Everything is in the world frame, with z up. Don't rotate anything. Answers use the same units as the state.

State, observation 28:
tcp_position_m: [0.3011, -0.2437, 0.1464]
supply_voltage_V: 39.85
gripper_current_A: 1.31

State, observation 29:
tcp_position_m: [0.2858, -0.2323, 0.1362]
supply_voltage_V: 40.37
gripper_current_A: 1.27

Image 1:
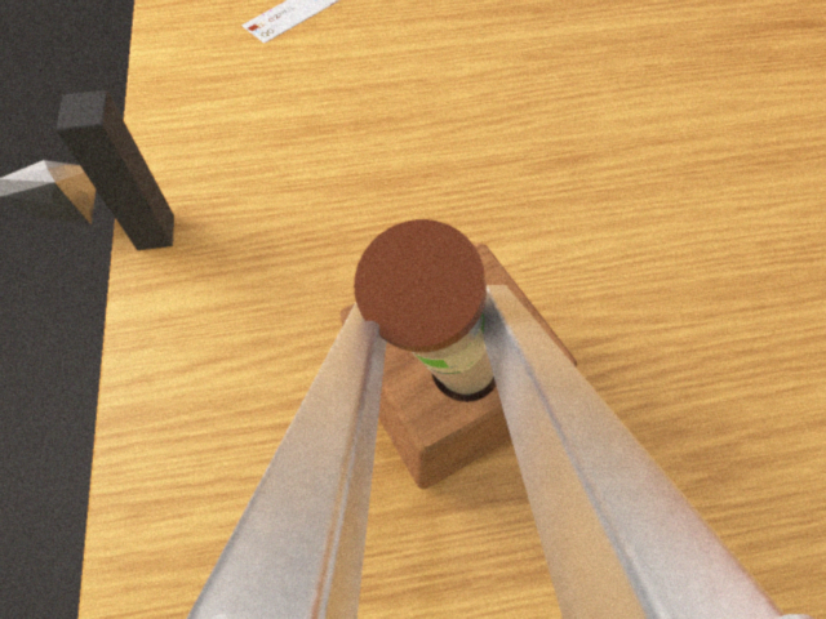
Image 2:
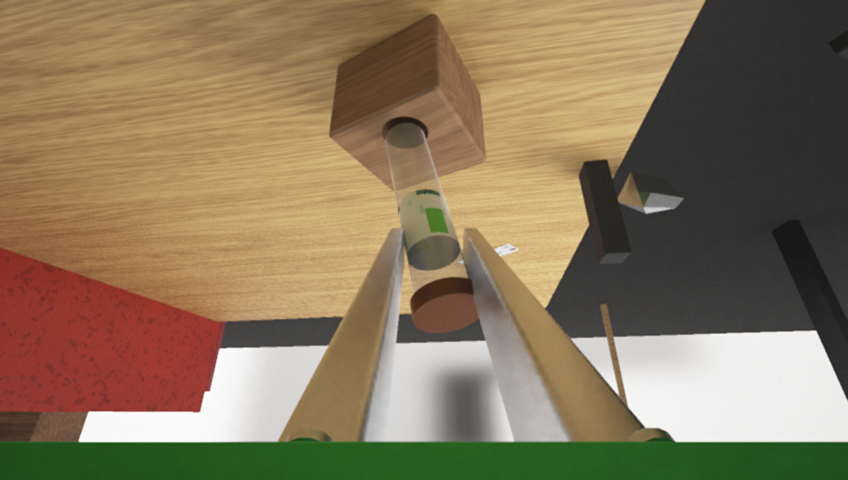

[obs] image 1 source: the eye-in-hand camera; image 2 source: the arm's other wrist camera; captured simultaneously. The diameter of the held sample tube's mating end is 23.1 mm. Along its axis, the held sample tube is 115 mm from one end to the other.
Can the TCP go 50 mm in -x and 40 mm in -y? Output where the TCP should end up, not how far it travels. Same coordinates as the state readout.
[0.2358, -0.2723, 0.1362]
